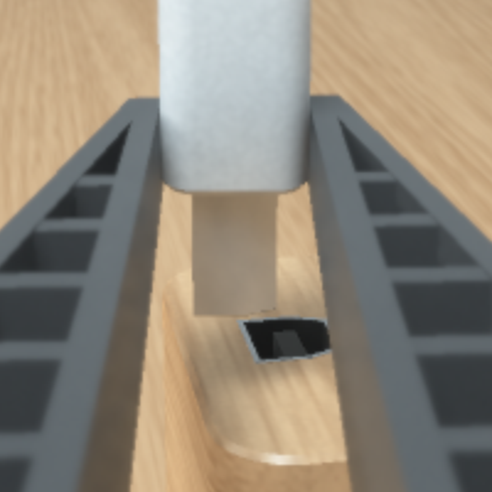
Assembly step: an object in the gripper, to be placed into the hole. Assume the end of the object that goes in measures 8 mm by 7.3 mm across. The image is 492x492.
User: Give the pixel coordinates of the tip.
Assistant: [234, 295]
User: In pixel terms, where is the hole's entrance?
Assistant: [291, 337]
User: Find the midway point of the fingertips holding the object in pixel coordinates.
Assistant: [234, 140]
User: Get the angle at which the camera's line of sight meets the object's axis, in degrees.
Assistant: 62
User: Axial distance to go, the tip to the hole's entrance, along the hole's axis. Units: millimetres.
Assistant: 8 mm
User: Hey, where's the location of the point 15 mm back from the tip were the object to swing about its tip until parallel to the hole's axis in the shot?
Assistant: [232, 133]
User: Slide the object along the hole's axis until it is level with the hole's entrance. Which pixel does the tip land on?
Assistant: [235, 381]
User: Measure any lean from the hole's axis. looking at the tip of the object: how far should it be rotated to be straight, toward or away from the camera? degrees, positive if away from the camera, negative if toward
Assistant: -5°
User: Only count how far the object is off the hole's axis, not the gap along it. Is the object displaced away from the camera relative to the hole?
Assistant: No
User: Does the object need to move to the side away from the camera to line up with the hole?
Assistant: Yes
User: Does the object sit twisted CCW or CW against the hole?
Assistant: It sits twisted 10° CW.
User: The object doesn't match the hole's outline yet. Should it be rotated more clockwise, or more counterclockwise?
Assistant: It should be rotated more counterclockwise.
